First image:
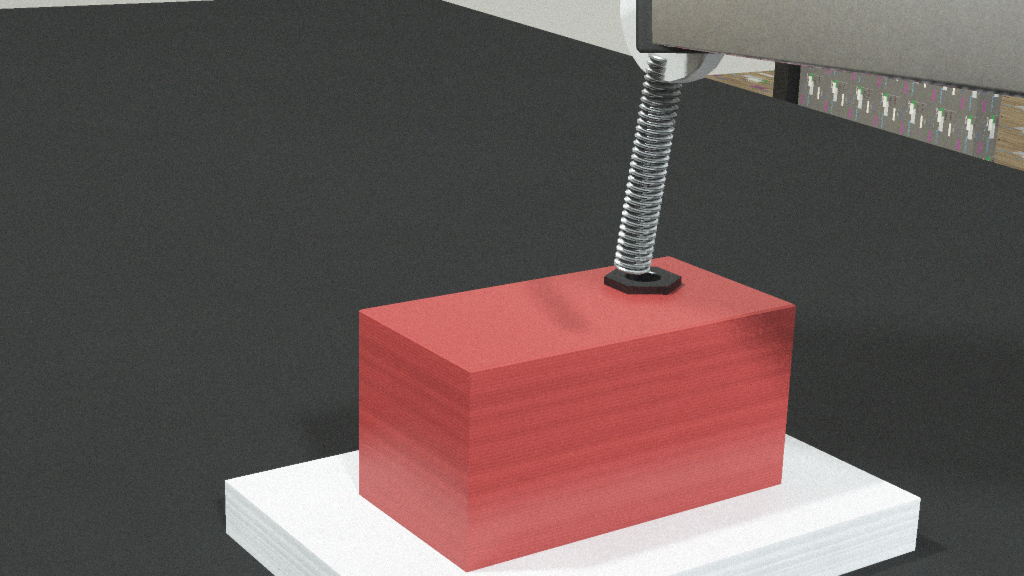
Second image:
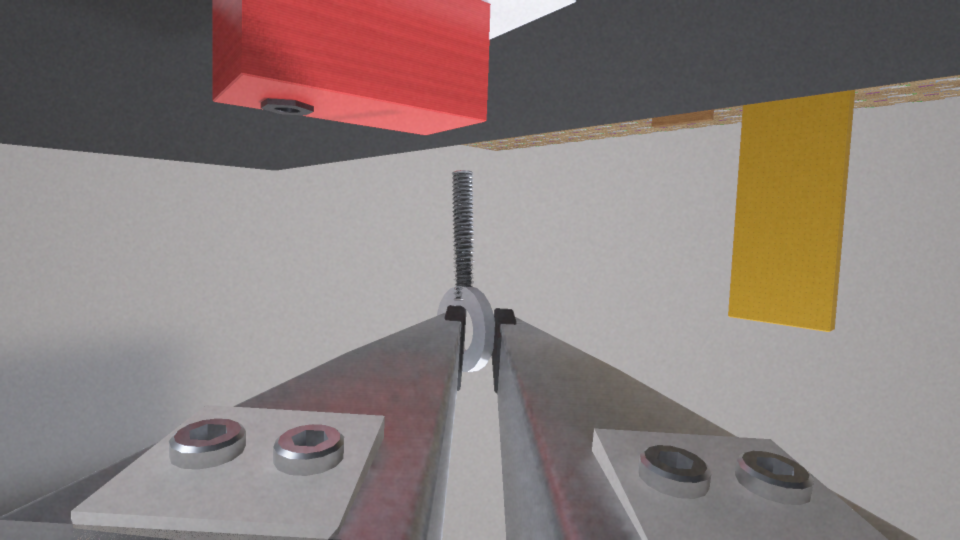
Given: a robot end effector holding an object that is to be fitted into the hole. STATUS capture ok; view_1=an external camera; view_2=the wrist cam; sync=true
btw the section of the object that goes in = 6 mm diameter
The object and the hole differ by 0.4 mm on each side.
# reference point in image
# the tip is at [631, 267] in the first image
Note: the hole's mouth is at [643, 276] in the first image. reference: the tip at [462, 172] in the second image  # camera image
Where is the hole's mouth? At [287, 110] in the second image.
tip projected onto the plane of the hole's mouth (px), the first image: [626, 369]
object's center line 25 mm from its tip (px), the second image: [463, 264]
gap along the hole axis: 17 mm
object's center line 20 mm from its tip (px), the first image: [651, 147]
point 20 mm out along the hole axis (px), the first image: [648, 173]

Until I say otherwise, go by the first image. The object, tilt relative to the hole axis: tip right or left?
left

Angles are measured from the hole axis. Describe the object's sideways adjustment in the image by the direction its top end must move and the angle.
Left, 6.2°
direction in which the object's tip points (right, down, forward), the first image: [-0.13, 0.92, 0.38]
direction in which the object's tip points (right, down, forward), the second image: [-0.01, -1.00, 0.05]

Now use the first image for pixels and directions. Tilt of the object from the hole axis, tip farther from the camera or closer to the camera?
farther

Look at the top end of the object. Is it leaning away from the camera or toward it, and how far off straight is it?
Toward the camera, 4.4 degrees
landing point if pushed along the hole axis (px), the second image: [464, 108]

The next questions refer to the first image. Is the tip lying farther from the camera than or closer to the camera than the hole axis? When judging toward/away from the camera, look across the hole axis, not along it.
closer
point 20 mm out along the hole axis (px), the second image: [286, 179]
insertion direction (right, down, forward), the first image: [-0.03, 0.95, 0.30]

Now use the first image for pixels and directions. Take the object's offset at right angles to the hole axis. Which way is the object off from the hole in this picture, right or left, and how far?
Left, 2 mm

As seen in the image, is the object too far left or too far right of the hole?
Too far left

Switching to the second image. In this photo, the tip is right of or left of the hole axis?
right

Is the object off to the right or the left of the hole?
It's off to the right.
